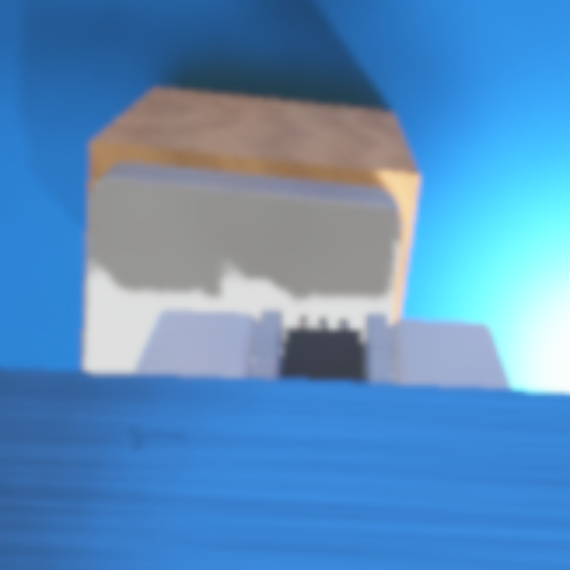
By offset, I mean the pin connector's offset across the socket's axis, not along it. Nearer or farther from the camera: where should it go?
farther
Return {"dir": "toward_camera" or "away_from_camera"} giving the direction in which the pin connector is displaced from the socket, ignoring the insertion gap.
{"dir": "toward_camera"}
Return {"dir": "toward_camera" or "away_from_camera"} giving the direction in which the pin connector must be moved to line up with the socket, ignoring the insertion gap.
{"dir": "away_from_camera"}
